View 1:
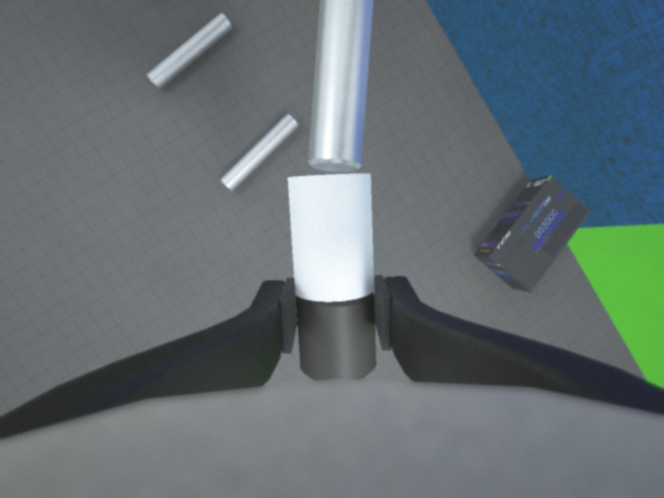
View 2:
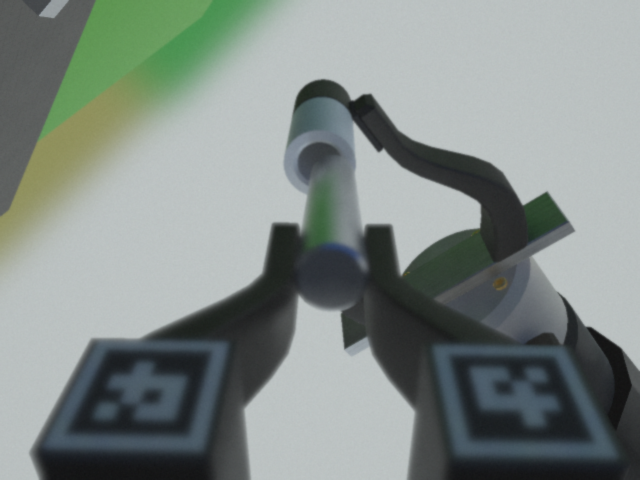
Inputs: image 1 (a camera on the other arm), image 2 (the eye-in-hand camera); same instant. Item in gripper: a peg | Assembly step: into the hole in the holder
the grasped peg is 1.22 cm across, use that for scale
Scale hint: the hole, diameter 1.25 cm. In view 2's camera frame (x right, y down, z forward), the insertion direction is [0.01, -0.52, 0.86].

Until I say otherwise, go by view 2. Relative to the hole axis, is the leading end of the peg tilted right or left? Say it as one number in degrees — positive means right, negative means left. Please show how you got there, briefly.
Leading end at (332, 176)
50 mm back along its center line: (331, 237)
If it were straight, that would be at (331, 282)
The difference has a component of 1.5 px left
At about 5.07 px/mm, that's 1.5 / 5.07 = 0.3 mm
Its back end leans asin(0.3 / 50) = 0° that way
Answer: 0
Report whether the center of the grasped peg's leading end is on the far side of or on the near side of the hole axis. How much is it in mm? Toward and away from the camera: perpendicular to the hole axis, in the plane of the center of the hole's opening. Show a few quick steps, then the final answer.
View 2: leading end at (332, 176), hole at (319, 164)
View 1: leading end at (334, 167), hole at (329, 175)
Let g be the gap along the axis, d the offset away from view 2's camera, and s the offset to the right in view 2
s ≈ 3.7 mm
In view 2 it looks 2.9 mm out along the axis: 0.41 g + 0.91 d - 0.03 s = 2.9
In view 1 it looks 1.8 mm out along the axis: 1.0 g + 0.02 d + 0.01 s = 1.8
Solving: g = 1.7 mm, d = 2.5 mm
Answer: 2.5 mm to the far side
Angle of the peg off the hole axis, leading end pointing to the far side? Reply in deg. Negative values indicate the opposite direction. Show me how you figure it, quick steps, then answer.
If it were straight, the peg would be seen about 25° from end-on
It's seen about 14° from end-on
Its back end leans 25 - 14 = 11° to the near side, so its leading end points to the far side
Answer: +11
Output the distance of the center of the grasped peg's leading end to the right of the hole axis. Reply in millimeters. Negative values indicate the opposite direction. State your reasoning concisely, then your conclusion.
Leading end at (332, 176), hole at (319, 164)
Gap along the axis ≈ 1.7 mm
Pushed straight in, it lands at (332, 173)
Its miss has a component of 13.5 px right
Scale that way ≈ 3.63 px/mm
Offset = 13.5 / 3.63 = 3.7 mm
Answer: +3.7
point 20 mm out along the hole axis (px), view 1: (325, 88)
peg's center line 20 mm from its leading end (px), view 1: (340, 81)
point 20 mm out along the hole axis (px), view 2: (317, 198)
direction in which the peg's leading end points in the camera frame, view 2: [0.01, -0.34, 0.94]
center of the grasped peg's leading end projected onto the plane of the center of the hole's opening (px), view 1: (334, 175)
